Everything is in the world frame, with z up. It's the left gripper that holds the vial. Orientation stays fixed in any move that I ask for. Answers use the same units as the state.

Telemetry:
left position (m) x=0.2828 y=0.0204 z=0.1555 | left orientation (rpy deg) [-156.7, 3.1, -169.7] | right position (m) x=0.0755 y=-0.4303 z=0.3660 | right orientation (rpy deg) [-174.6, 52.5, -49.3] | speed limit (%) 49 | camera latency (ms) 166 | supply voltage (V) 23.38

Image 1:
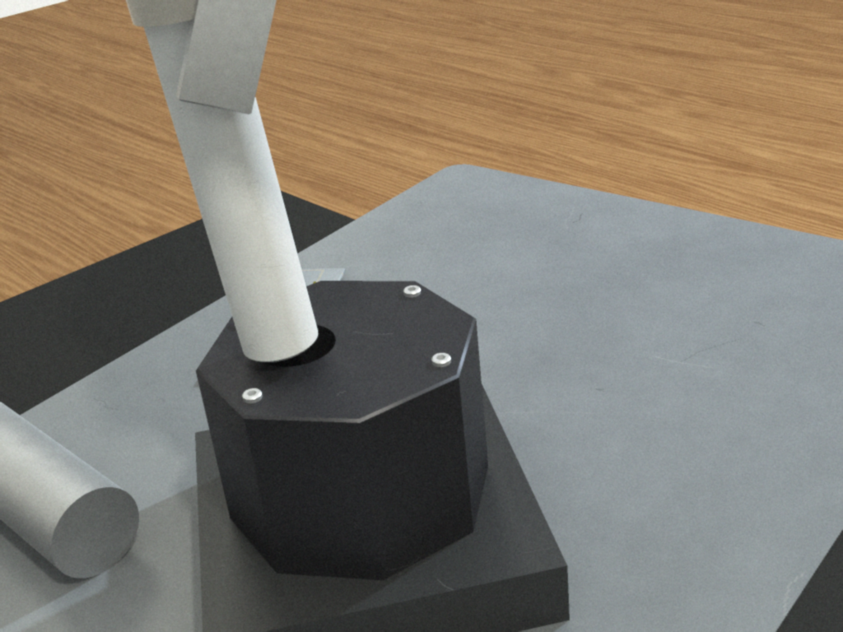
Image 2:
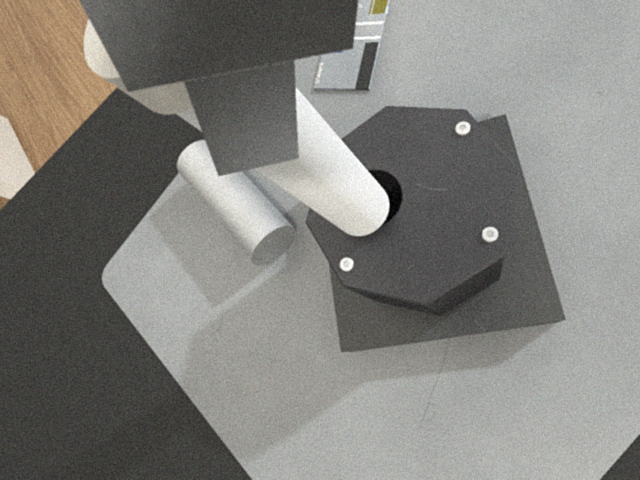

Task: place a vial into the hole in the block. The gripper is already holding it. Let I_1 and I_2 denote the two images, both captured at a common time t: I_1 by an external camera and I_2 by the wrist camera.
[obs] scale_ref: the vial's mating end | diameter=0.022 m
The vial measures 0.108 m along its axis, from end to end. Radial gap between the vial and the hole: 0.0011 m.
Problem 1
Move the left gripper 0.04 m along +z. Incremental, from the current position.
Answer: x=0.0000 y=0.0000 z=0.0400

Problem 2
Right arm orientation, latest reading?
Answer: [-174.6, 52.5, -49.3]
